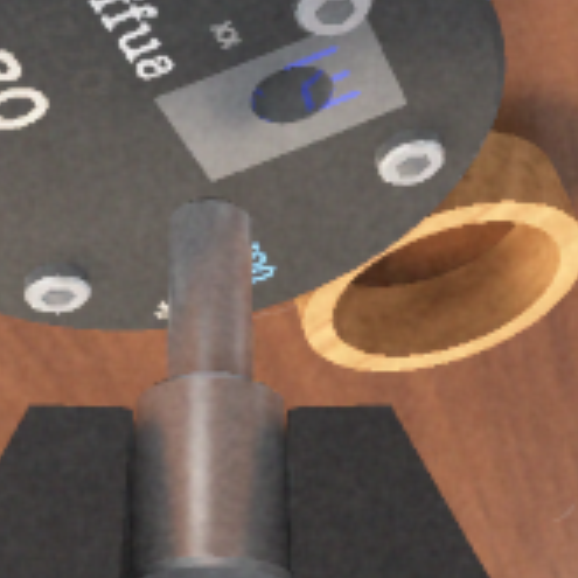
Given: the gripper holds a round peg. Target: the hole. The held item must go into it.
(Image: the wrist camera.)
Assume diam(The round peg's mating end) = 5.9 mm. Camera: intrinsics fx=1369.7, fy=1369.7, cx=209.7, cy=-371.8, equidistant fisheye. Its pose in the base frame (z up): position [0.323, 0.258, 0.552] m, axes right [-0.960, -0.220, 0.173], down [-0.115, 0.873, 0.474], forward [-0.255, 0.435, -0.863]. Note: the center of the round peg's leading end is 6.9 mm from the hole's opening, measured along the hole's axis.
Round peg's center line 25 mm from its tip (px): (210, 522)
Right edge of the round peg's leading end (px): (236, 208)
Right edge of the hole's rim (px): (333, 84)
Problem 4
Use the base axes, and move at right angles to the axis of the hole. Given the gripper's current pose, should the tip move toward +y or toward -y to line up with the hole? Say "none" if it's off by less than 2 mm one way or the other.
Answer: -y
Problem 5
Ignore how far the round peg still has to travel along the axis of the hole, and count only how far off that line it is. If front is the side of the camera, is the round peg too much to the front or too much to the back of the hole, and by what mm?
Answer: Too much to the back, 2.7 mm.
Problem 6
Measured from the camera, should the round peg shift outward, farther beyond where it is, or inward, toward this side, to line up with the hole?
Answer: Inward
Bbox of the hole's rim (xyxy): [250, 66, 333, 123]
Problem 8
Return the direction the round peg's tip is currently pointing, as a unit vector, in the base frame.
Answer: [-0.16, -0.10, -0.98]
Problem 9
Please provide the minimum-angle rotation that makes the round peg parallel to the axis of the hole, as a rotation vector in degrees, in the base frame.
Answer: [6, -9, 0]
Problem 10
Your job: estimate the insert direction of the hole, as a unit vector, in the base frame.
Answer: [0.00, 0.00, -1.00]
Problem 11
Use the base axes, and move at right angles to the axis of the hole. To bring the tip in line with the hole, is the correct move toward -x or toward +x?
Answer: -x
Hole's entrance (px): (292, 95)
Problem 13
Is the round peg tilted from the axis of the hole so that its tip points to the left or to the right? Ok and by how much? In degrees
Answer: Right, 10 degrees
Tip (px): (210, 211)
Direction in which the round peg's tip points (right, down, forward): [0.00, -0.53, 0.85]
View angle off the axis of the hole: 50 degrees
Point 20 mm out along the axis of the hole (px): (357, 308)
